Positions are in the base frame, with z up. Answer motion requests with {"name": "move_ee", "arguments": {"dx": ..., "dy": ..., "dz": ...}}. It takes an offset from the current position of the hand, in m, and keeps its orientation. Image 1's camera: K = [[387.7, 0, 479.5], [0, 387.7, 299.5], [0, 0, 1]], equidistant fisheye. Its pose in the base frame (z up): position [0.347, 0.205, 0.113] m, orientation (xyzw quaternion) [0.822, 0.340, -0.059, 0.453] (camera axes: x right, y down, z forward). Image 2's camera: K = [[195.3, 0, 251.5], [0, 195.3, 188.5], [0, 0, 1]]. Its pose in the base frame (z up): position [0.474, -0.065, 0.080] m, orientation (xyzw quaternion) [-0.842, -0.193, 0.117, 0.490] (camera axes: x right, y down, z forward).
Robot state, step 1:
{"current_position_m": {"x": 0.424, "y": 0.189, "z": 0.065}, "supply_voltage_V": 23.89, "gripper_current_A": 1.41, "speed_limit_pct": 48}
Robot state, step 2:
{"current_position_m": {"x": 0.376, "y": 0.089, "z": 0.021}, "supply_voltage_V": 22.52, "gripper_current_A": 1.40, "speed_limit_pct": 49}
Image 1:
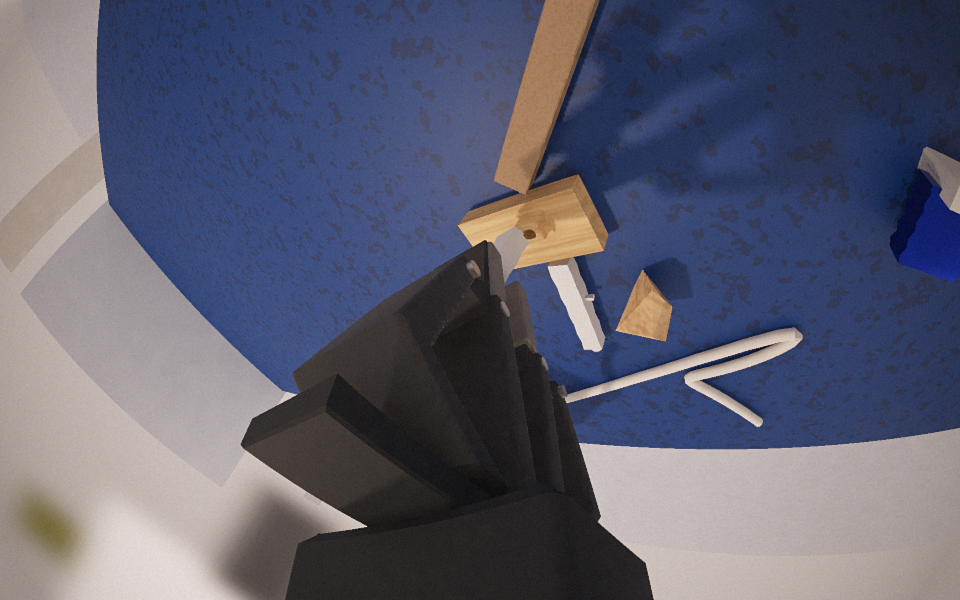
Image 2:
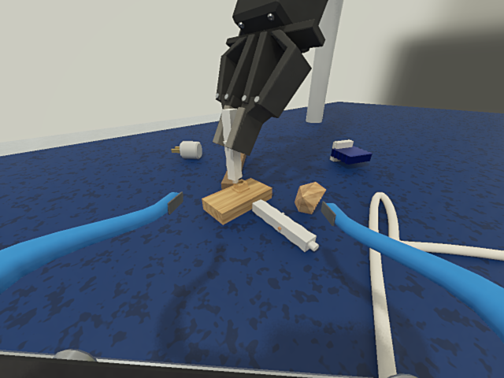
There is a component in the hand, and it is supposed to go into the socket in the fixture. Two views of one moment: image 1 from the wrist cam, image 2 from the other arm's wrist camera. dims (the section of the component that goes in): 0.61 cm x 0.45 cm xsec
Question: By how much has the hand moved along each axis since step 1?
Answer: {"x": -0.048, "y": -0.100, "z": -0.044}

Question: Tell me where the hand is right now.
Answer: {"x": 0.376, "y": 0.089, "z": 0.021}
